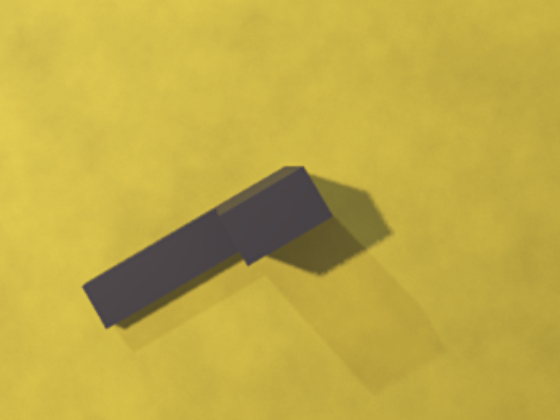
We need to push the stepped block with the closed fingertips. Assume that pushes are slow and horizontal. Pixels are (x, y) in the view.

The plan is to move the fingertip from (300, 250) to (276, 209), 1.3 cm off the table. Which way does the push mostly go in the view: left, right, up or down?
up

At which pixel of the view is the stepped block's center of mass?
(237, 226)

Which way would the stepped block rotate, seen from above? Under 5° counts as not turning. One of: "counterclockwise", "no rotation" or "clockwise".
counterclockwise
